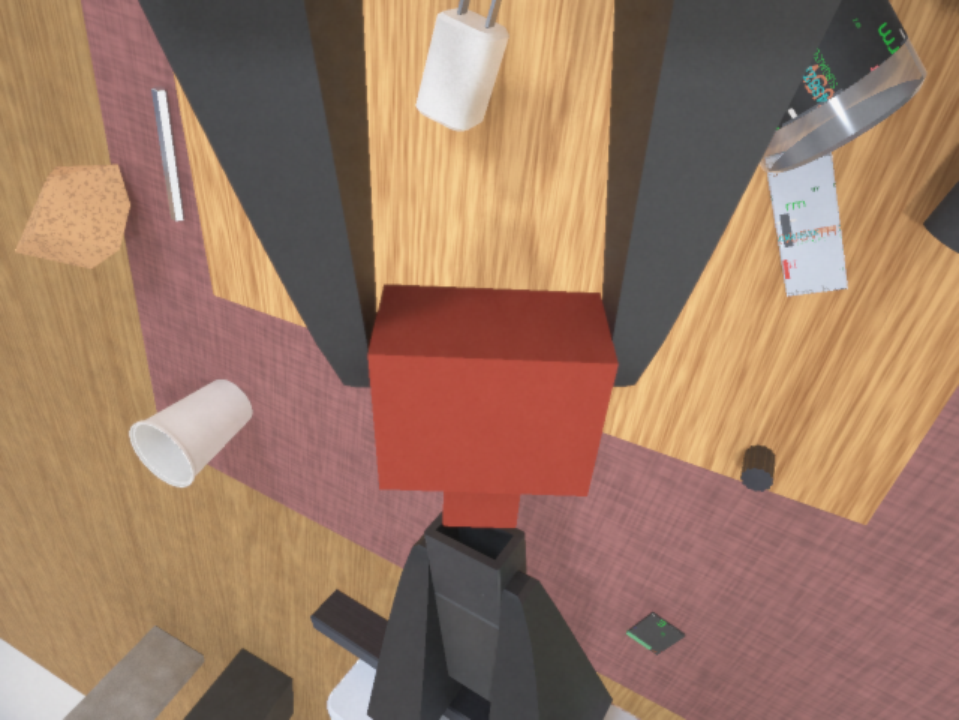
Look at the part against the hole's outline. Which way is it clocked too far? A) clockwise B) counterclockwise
B
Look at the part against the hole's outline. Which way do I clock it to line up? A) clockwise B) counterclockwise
A
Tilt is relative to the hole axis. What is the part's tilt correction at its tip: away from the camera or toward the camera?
The tip needs 5° toward the camera.
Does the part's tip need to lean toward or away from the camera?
It needs to lean toward the camera.
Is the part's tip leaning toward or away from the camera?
It's leaning away from the camera.
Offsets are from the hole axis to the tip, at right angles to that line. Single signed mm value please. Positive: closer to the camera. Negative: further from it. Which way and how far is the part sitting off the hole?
1.7
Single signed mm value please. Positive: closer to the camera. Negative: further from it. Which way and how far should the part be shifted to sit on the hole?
-1.7
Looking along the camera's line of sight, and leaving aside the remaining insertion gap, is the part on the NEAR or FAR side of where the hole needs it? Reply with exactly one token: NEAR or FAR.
NEAR
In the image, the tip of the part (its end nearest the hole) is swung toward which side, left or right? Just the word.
left
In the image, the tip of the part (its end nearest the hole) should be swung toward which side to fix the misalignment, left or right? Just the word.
right
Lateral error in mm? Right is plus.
1.2 mm
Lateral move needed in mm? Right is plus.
-1.2 mm
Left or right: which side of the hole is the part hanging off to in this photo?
right
